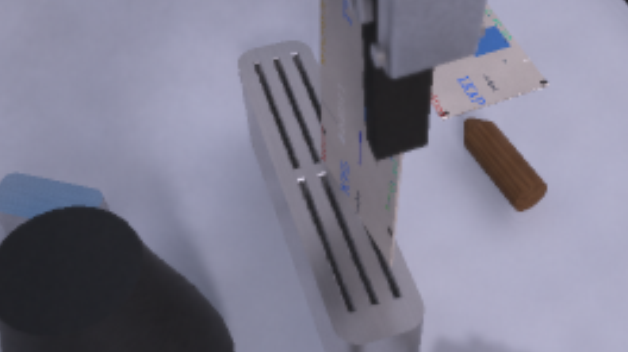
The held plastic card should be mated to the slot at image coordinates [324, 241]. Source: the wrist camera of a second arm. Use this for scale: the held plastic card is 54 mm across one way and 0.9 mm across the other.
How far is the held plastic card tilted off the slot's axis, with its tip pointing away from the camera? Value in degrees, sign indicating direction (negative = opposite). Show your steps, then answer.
If it were straight, the held plastic card would be seen about 37° from end-on
It's seen about 44° from end-on
Its upper end leans 44 - 37 = 7° away from the camera, so its tip points toward the camera
Answer: -7
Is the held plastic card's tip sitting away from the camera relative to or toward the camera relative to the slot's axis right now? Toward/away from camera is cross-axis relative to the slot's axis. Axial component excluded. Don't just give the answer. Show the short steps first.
Tip at (354, 208), slot at (324, 241)
Gap along the axis ≈ 3.8 mm
Pushed straight in, it lands at (355, 215)
Its miss has a component of 25.0 px away from the camera
Scale that way ≈ 2.46 px/mm
Offset = 25.0 / 2.46 = 10.2 mm
Answer: away
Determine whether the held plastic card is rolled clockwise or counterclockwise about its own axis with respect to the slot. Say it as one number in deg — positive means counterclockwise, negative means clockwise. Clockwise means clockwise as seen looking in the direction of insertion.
6
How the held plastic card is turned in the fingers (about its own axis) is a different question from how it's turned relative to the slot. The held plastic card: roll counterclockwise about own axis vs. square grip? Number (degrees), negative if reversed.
5
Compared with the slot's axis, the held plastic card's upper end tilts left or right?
right
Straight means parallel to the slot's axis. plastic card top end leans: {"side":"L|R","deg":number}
{"side":"R","deg":3}
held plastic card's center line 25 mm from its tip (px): (356, 151)
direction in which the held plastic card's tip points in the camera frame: [-0.04, 0.64, 0.76]
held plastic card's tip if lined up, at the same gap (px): (324, 235)
